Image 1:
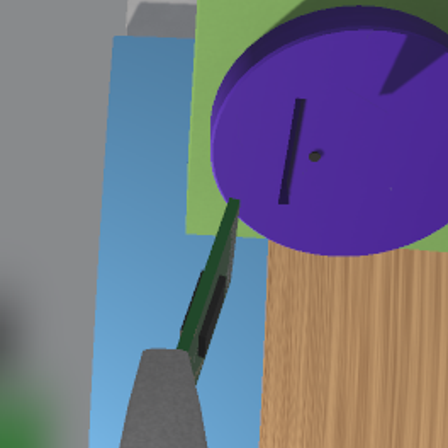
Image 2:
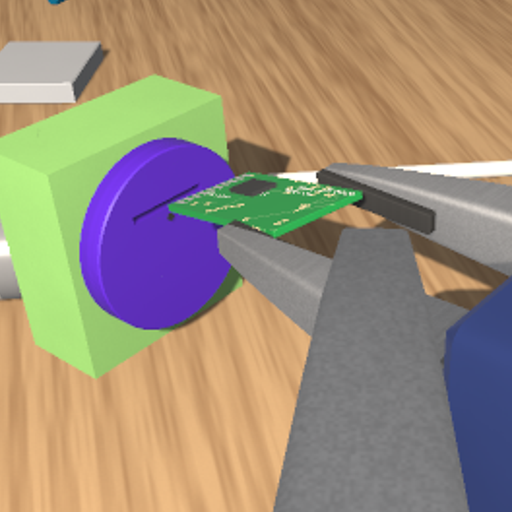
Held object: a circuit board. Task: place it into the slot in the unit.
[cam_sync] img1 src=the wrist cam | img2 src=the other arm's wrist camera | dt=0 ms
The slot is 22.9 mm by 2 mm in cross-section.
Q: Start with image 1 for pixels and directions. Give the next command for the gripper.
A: Tilt the circuit board's tail end 17° to the right and 10° toward the viewer, pivoting on its tip. Shift the circuit board 11 mm to the right and 1 mm toward the viewer. Then guide it straight in.
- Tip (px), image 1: [230, 241]
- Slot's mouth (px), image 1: [292, 154]
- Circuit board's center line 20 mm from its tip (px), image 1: [191, 355]
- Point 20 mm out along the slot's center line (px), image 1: [302, 236]
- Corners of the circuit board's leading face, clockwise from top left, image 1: [229, 196], [240, 199], [231, 280], [221, 277]
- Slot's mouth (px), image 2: [168, 203]
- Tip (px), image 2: [209, 191]
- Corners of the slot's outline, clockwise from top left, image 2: [132, 217], [200, 182], [201, 189], [134, 225]
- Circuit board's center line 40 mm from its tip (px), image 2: [305, 211]
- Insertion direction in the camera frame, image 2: [-0.79, -0.36, 0.50]
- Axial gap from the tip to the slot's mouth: 19 mm
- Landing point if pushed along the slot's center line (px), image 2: [153, 169]
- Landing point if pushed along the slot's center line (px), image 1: [228, 162]
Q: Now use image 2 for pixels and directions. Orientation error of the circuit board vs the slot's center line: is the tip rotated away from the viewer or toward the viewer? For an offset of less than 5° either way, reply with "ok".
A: Away
